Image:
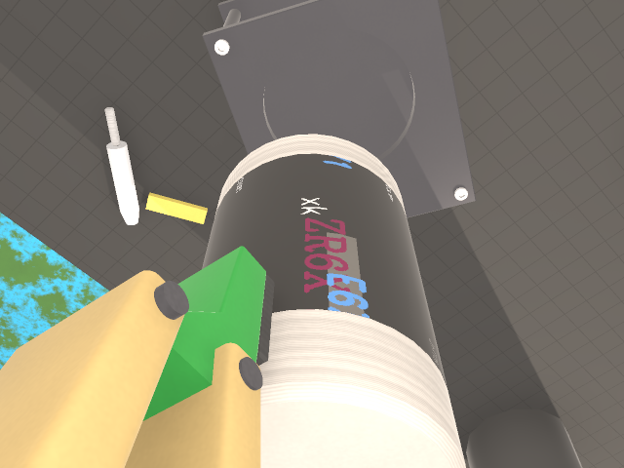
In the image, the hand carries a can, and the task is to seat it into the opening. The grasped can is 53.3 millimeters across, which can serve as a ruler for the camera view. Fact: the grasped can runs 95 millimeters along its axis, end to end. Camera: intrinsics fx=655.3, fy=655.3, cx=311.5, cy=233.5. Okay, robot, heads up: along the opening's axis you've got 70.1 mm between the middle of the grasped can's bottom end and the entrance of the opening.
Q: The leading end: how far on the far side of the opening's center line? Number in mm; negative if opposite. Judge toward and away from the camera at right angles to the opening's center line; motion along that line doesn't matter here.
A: 6.3
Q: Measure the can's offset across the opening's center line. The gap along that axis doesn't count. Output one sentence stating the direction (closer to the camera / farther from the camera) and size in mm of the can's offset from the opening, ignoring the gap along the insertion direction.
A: The can is 6.3 mm farther from the camera.
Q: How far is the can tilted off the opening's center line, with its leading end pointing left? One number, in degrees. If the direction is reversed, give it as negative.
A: 0
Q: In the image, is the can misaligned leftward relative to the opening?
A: Yes
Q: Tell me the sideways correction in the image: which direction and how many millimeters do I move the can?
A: Right, 10.8 mm
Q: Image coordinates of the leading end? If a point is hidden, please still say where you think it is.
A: [310, 216]
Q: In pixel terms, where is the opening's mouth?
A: [339, 105]
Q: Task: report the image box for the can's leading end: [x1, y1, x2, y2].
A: [225, 138, 395, 284]
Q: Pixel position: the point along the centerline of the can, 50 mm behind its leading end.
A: [310, 329]
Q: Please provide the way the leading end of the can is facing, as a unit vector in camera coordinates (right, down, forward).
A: [0.00, -0.53, 0.85]
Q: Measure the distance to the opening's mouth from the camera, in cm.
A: 25.0 cm
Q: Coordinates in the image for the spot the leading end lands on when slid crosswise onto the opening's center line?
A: [347, 195]
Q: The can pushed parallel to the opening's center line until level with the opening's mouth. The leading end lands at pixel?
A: [311, 122]
